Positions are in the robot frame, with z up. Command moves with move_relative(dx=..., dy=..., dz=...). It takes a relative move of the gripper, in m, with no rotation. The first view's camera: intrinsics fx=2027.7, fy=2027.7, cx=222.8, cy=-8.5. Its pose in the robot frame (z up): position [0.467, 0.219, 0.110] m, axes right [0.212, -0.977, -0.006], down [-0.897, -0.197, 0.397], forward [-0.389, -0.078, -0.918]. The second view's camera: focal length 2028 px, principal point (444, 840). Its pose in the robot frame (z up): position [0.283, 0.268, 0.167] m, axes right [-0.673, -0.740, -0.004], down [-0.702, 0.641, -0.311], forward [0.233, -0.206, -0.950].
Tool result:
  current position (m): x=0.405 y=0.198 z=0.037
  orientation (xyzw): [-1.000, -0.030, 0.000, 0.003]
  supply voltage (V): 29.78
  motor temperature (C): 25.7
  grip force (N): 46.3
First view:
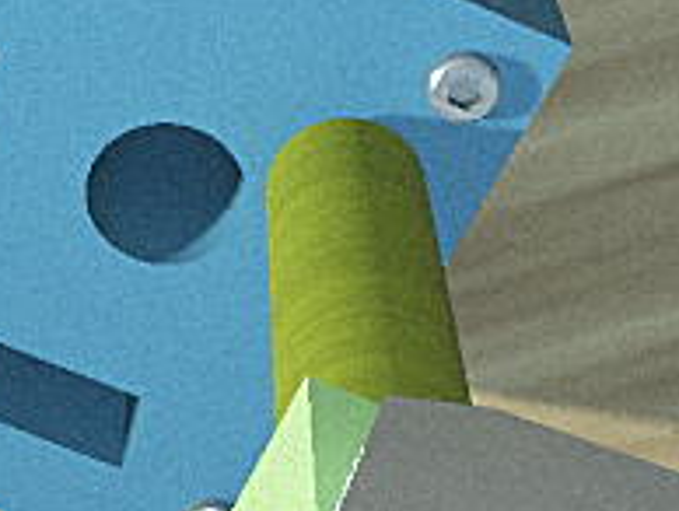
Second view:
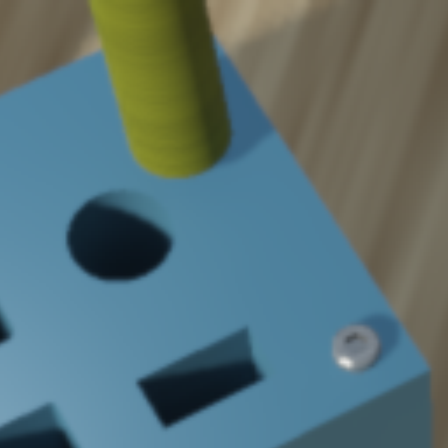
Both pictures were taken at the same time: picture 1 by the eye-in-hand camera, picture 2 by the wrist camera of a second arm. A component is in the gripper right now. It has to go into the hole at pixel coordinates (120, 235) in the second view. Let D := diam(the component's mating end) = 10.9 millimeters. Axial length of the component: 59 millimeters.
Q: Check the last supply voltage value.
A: 29.78 V
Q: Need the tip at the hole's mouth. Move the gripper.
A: move_relative(dx=-0.004, dy=0.012, dz=-0.001)
